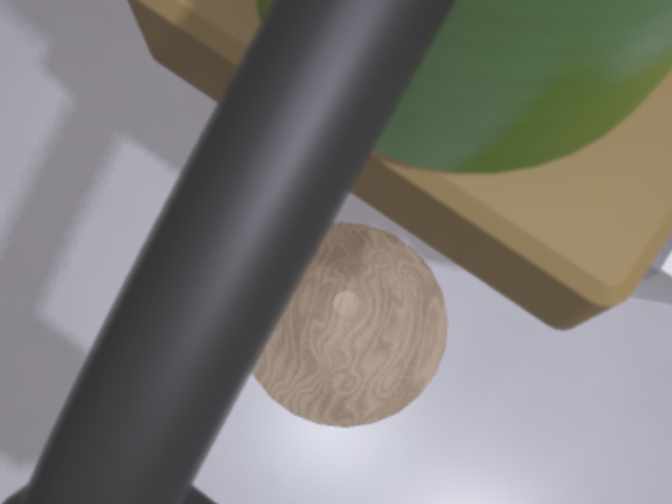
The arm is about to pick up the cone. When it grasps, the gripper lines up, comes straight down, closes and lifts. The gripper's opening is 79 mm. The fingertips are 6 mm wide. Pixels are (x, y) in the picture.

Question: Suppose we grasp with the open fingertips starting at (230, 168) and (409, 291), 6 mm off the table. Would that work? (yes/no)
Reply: no
